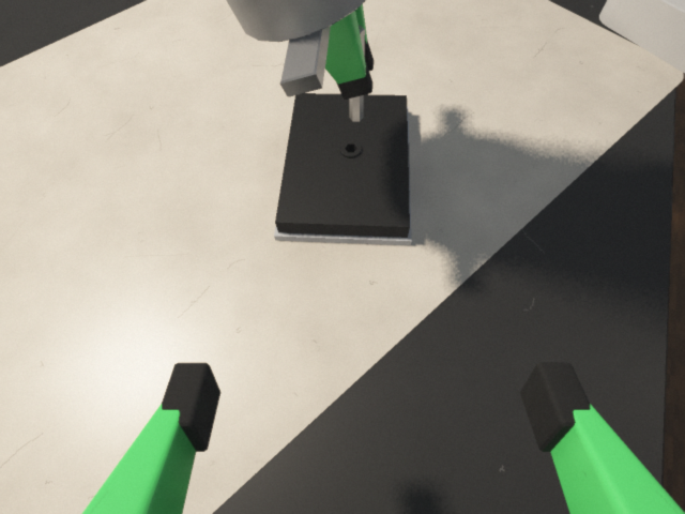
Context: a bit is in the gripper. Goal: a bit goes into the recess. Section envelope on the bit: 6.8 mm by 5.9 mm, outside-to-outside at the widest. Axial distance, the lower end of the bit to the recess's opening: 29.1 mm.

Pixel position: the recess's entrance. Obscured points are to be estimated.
(350, 148)

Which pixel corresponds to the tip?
(356, 118)

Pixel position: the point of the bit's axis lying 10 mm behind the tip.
(356, 100)

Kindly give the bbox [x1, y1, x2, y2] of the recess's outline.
[345, 144, 356, 152]

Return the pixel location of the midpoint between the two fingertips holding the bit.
(359, 79)

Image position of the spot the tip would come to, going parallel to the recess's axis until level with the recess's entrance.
(355, 157)

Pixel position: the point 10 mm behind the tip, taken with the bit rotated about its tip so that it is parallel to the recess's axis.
(356, 102)

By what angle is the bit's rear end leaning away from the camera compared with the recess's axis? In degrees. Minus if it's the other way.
6

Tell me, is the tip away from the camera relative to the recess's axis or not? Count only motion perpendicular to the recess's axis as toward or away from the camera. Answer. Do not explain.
No

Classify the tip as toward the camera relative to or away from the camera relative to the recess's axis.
Toward

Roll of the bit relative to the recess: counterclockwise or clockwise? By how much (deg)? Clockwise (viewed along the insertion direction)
Can't tell exactly from this view: somewhere between 17° clockwise and 11° counterclockwise. A closer look or another angle would help.

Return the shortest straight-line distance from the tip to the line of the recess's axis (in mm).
7.8 mm
